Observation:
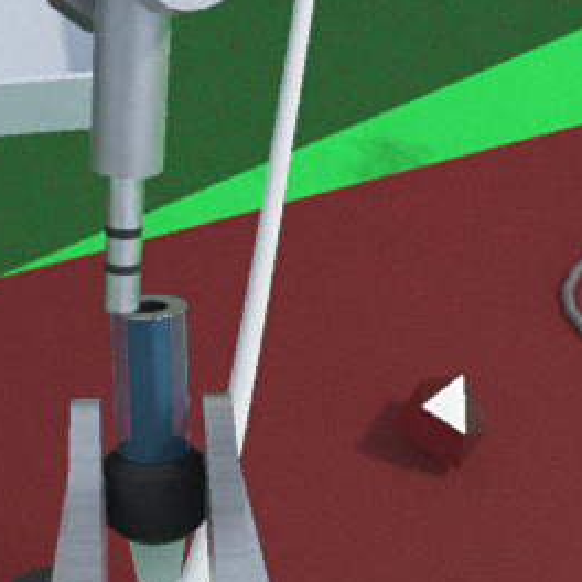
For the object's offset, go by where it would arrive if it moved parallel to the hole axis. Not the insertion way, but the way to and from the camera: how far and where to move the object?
1.8 mm farther from the camera
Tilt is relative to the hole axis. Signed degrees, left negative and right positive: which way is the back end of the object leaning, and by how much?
+5°
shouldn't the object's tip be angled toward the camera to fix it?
yes
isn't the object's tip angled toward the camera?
no
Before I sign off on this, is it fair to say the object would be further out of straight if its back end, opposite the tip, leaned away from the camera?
No
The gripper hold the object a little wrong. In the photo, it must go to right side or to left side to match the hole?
Right side
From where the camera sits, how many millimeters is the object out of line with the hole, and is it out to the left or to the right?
2.6 mm, to the left
